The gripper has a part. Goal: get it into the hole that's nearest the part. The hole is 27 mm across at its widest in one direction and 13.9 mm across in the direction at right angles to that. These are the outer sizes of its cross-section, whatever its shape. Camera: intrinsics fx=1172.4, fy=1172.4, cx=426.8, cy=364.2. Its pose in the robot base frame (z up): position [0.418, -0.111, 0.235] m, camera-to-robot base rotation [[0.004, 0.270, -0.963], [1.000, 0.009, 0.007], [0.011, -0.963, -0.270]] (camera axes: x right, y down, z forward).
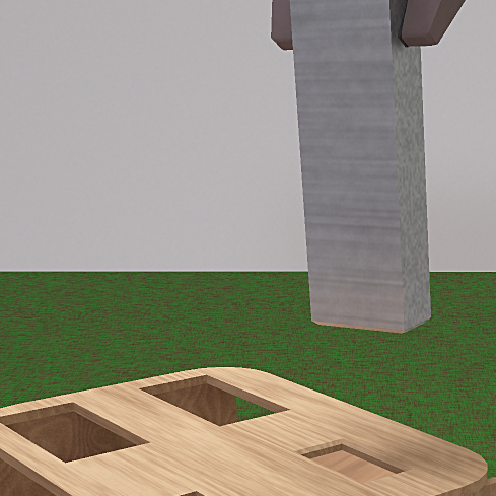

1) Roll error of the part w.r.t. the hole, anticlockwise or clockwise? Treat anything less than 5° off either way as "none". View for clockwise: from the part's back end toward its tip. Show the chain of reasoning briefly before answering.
Across its tip, its midline runs from [330, 319] to [413, 328]
Matched to the hole, that would run from [341, 316] to [402, 331]
So it's rolled about 20° anticlockwise
So: Anticlockwise
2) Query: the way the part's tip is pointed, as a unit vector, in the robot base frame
[-0.01, 0.05, -1.00]
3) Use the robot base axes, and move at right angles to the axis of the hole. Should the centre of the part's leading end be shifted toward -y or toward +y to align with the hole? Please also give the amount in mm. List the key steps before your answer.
Move to the right ≈ -4.9 mm, along [-0.05, 1.00, 0.00]
Move further from the camera ≈ 0.0 mm, along [-1.00, -0.05, 0.00]
y: -4.9 × 1.0 + 0.0 × -0.05 = -4.9 mm
So: 4.9 mm -y
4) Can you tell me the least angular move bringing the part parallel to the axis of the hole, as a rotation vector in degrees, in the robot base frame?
[-3, -1, 0]
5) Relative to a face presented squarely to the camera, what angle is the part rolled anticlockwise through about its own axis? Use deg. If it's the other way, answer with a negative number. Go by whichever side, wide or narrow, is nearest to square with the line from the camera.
-32
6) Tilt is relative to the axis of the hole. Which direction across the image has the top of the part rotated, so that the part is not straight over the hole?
Left
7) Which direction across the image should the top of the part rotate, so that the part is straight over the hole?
Right
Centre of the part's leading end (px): [371, 323]
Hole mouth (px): [352, 459]
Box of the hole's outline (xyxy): [298, 440, 408, 481]
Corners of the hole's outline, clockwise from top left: [298, 451], [341, 440], [408, 468], [364, 481]
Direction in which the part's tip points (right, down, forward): [0.04, 0.96, 0.28]
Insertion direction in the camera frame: [-0.01, 0.96, 0.27]
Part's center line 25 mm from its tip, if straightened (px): [371, 221]
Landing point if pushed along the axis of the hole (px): [371, 459]
